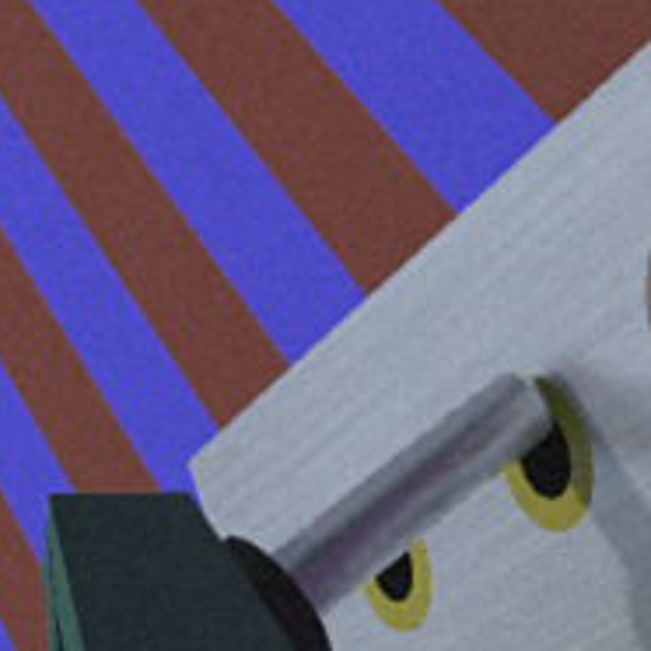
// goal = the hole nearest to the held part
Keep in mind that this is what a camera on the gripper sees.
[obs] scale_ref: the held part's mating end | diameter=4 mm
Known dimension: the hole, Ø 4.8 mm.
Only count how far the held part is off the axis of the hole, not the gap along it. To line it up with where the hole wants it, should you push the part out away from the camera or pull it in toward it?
Push out
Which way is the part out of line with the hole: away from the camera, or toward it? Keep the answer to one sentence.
It is out of line toward the camera.
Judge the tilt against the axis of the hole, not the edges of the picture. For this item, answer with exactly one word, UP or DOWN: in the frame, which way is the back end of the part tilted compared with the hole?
DOWN
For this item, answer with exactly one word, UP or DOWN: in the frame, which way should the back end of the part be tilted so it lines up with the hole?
UP
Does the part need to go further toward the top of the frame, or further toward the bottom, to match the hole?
Further toward the bottom
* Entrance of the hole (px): (544, 454)
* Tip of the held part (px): (531, 397)
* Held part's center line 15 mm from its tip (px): (319, 567)
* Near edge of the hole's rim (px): (570, 449)
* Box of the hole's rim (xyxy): [516, 408, 572, 499]
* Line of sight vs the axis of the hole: 56 deg
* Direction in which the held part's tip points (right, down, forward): [0.77, -0.52, 0.36]
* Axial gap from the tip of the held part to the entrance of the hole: 0.07 cm
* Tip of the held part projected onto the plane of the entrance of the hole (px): (542, 395)
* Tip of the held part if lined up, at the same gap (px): (532, 456)
